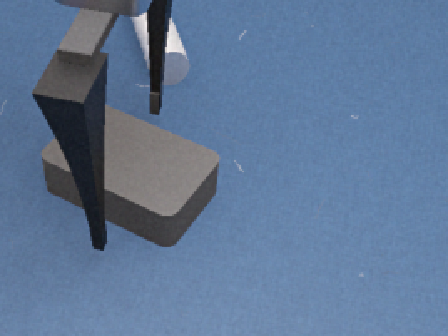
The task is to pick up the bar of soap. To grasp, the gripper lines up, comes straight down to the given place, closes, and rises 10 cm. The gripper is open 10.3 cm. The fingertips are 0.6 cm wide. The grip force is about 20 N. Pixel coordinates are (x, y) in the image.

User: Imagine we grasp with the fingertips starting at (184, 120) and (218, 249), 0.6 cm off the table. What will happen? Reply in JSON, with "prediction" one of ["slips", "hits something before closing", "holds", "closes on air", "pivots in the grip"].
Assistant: {"prediction": "slips"}
